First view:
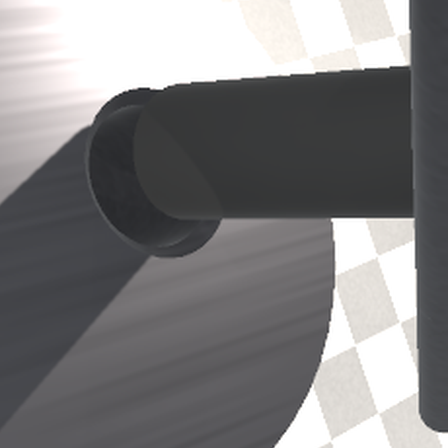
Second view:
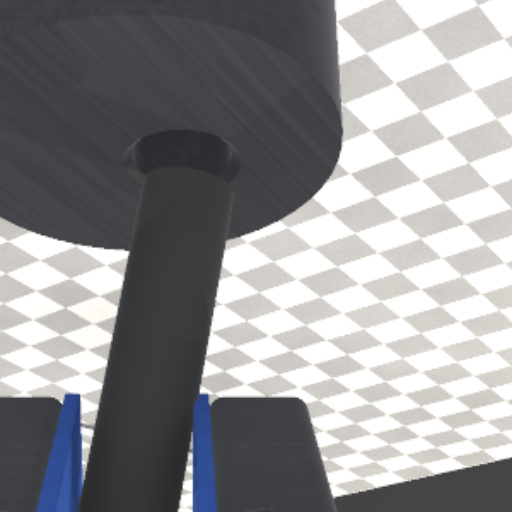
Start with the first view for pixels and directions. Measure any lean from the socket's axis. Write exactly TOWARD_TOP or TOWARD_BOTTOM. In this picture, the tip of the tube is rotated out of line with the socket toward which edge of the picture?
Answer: TOWARD_TOP
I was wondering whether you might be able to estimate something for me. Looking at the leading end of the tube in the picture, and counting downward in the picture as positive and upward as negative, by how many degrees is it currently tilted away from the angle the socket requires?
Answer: -12°
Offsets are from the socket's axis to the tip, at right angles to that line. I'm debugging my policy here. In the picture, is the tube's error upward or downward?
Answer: Upward
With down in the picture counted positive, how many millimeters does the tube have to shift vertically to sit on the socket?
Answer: 1 mm
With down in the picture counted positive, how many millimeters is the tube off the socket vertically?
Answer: -1 mm
